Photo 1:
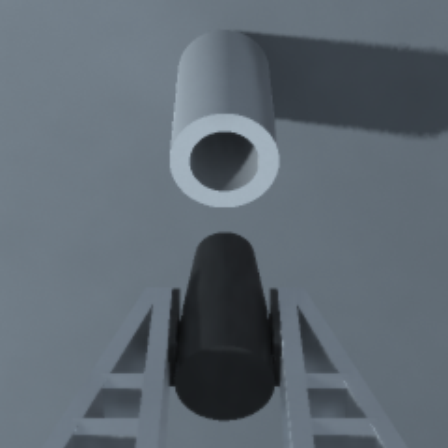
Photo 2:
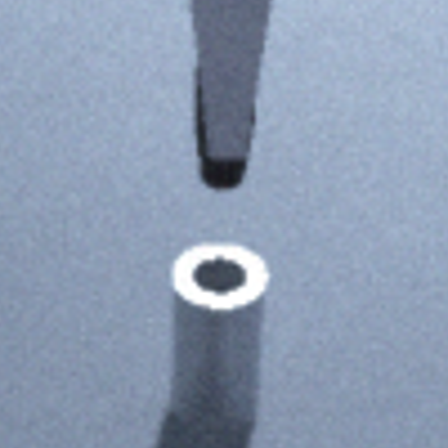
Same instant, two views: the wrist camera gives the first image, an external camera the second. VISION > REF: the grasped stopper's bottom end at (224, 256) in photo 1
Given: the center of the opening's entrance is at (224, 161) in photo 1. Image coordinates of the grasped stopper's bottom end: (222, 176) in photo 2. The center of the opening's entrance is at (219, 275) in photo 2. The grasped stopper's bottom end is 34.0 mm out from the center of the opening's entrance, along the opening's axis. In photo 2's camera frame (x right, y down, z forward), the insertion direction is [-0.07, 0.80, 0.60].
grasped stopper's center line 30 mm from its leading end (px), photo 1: (224, 371)
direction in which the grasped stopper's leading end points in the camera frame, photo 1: [0.00, -0.45, 0.89]
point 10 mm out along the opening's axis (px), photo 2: (220, 247)
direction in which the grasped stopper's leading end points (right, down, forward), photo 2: [-0.07, 0.80, 0.59]
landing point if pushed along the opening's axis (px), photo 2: (218, 275)
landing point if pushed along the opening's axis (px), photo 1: (224, 163)
